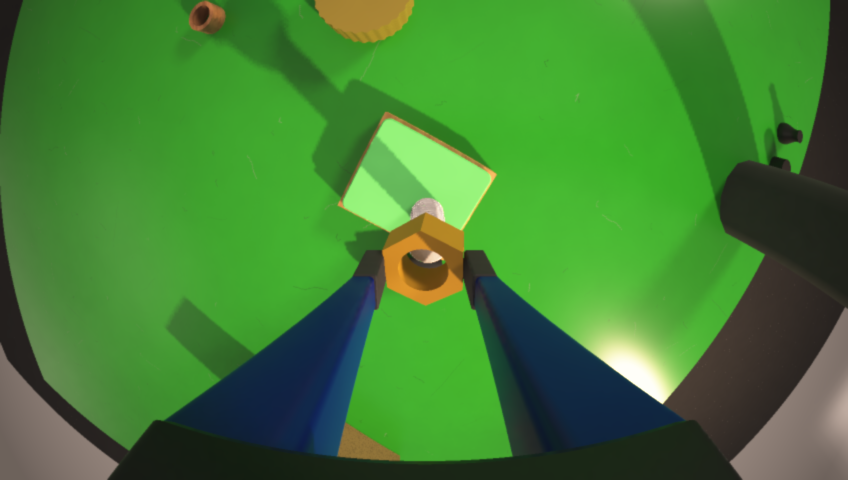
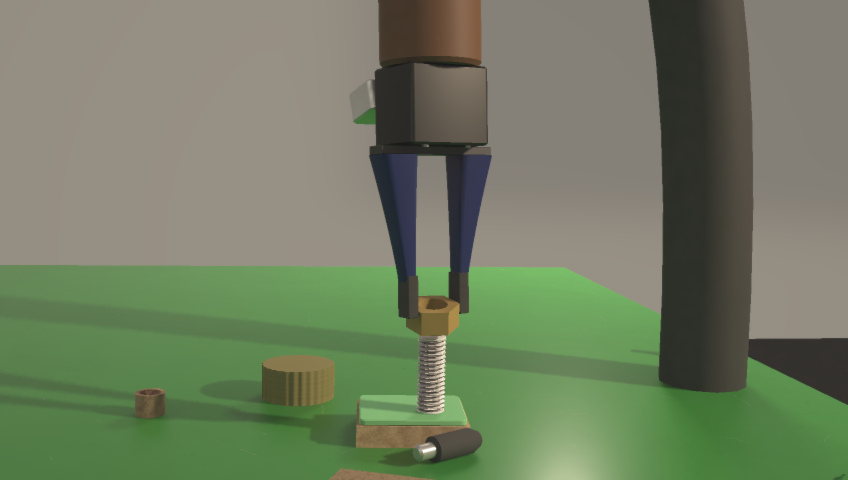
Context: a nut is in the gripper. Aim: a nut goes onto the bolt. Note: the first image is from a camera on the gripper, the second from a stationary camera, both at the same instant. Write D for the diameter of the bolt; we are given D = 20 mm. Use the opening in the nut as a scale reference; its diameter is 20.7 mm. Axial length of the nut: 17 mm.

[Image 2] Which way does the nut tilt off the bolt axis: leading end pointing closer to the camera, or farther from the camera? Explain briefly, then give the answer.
If it were straight, the nut would be seen about 78° from end-on
It's seen about 67° from end-on
Its tail end leans 78 - 67 = 11° closer to the camera, so its leading end points farther from the camera
Final answer: Farther
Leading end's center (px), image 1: (427, 249)
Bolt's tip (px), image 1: (427, 244)
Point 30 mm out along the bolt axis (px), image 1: (428, 272)
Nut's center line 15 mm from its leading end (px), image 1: (423, 268)
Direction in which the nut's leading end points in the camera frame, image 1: [0.12, -0.48, 0.87]
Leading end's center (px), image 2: (432, 326)
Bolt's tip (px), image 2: (432, 336)
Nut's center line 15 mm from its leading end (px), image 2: (432, 306)
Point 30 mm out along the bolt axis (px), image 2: (433, 293)
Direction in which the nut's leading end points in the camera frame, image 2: [-0.02, 0.95, 0.32]
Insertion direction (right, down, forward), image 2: [-0.03, 0.99, 0.12]
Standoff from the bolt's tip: 6.6 mm
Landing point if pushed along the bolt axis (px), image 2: (432, 336)
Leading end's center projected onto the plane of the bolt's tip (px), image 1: (427, 243)
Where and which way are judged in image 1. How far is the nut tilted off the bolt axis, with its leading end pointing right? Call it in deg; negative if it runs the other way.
+7
